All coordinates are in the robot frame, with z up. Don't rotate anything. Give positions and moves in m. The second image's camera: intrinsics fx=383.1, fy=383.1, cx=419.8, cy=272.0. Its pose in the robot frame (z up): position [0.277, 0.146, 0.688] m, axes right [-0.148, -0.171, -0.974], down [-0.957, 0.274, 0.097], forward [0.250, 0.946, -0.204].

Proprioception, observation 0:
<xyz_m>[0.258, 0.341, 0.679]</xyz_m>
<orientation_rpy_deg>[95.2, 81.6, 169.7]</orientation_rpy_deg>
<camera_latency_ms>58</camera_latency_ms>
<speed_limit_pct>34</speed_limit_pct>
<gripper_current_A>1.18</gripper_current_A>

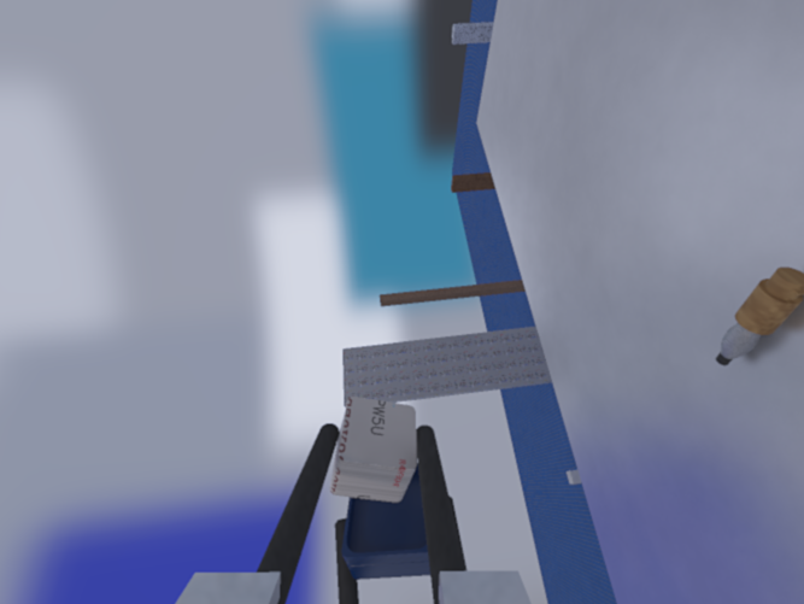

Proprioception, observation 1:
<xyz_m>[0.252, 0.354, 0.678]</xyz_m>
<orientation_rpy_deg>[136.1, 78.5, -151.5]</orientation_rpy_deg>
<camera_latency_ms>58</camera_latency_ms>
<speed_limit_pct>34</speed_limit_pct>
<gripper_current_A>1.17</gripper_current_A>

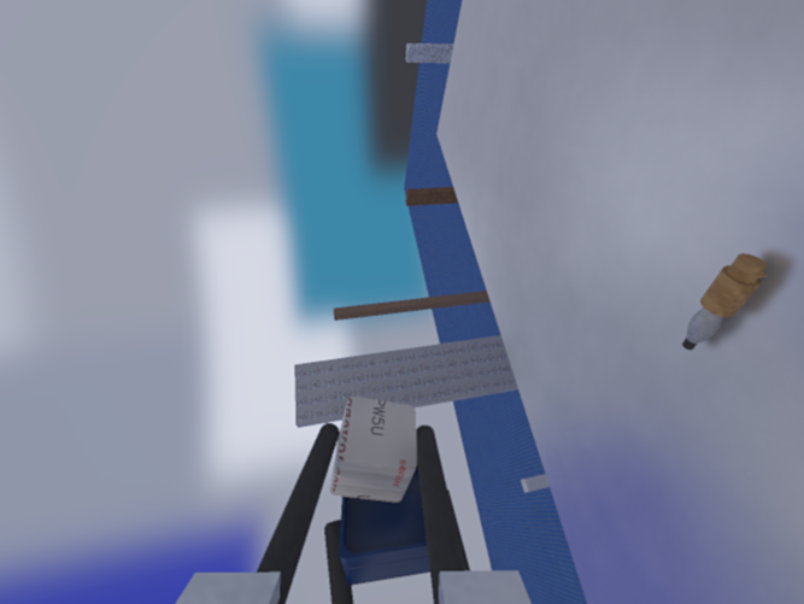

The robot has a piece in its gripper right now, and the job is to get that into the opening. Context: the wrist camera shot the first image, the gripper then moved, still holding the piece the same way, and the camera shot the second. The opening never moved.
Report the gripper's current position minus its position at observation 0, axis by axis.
[-0.006, 0.013, -0.001]
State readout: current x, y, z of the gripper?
[0.252, 0.354, 0.678]
